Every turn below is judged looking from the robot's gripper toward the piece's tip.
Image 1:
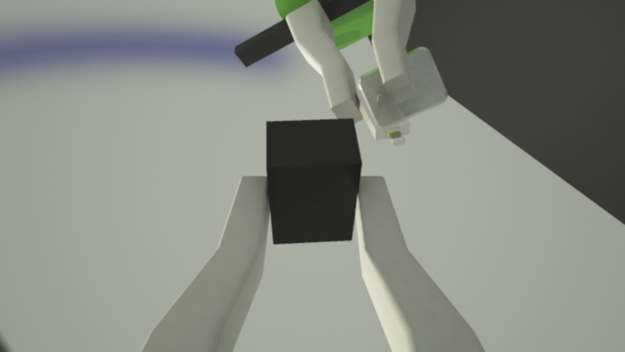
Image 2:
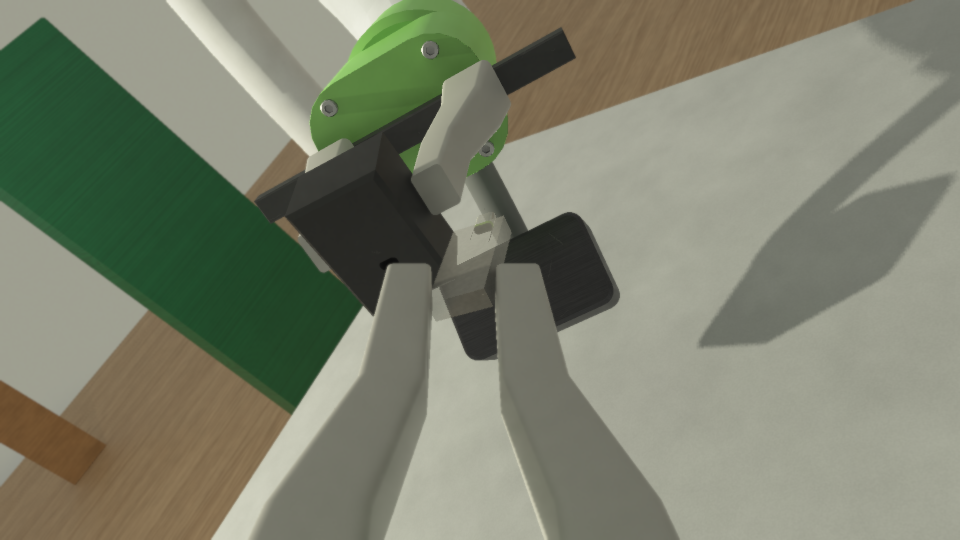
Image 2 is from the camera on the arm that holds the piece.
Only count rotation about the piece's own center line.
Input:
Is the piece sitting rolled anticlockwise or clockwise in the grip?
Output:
Anticlockwise

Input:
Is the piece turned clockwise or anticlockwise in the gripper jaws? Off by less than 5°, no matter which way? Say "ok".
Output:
Anticlockwise

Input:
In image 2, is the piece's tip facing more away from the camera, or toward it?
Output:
Away
